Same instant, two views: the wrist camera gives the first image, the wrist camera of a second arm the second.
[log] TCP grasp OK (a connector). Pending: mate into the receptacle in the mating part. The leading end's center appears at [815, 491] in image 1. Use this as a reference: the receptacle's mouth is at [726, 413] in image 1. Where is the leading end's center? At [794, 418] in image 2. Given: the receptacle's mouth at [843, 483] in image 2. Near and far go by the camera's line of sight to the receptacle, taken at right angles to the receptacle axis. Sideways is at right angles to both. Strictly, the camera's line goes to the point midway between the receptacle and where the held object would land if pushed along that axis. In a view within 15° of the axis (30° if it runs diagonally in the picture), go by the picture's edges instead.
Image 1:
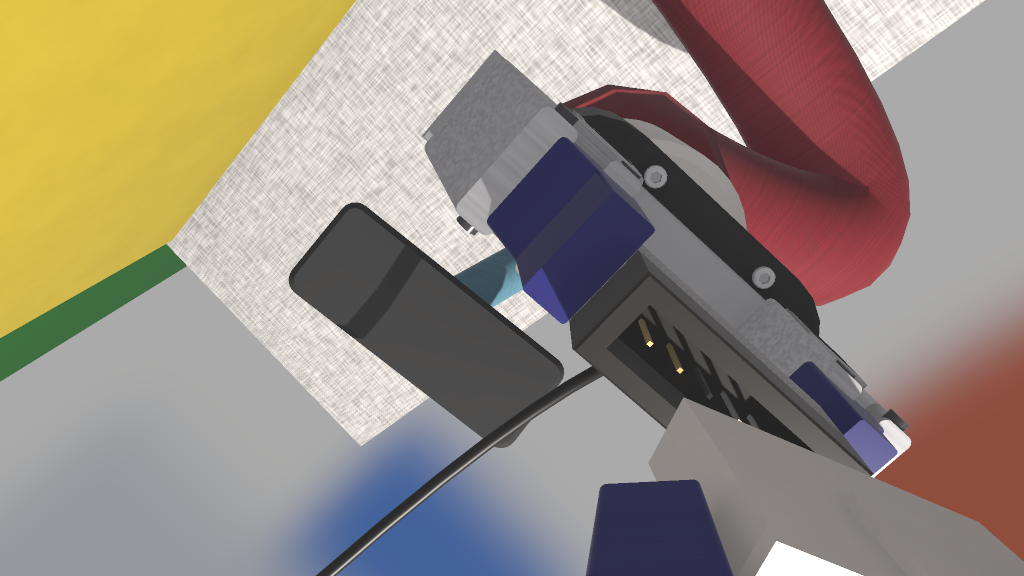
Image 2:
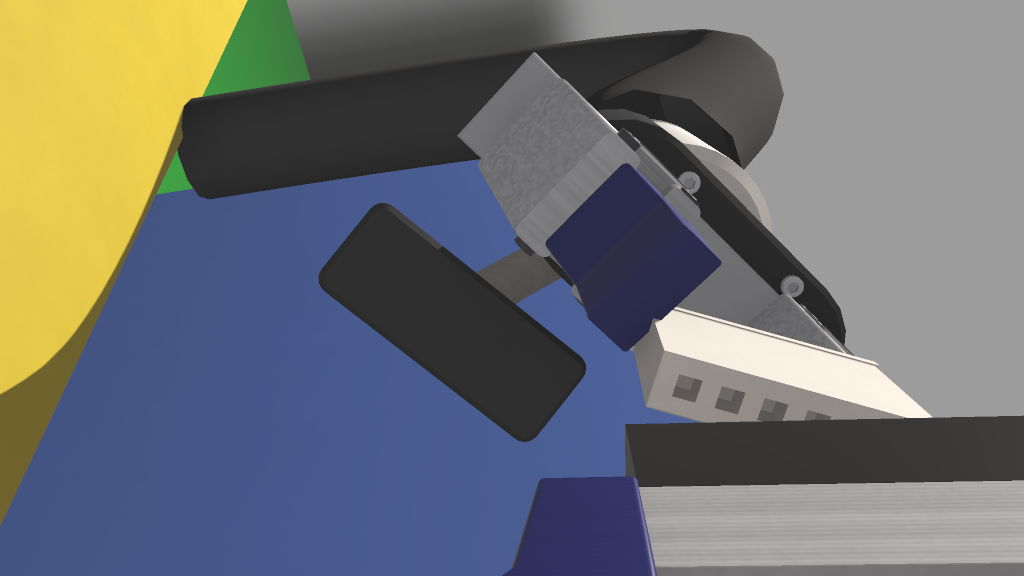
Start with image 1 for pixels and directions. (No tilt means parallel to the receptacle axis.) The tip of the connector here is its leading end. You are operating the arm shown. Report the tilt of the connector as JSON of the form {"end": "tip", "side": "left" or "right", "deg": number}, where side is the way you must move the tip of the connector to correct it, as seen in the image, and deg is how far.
{"end": "tip", "side": "right", "deg": 5}
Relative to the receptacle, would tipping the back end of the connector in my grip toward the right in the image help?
No
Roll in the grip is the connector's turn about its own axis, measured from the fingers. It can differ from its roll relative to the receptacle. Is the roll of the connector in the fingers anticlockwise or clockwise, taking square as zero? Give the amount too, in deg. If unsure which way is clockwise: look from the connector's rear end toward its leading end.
clockwise, 29 degrees
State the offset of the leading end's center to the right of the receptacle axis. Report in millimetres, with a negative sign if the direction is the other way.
4.9
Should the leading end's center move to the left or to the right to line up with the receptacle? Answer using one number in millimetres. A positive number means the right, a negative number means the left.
-4.9
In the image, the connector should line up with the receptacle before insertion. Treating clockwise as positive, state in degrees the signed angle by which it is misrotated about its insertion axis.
-17°
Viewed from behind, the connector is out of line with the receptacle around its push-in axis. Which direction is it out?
Counterclockwise
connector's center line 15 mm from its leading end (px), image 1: [881, 570]
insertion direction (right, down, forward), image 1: [0.03, -0.29, 0.96]
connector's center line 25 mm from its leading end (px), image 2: [755, 361]
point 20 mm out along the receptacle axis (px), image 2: [788, 402]
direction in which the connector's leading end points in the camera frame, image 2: [-0.08, 0.22, -0.97]
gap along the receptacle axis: 24.1 mm
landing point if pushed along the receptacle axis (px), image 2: [860, 520]
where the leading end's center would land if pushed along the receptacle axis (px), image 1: [759, 402]
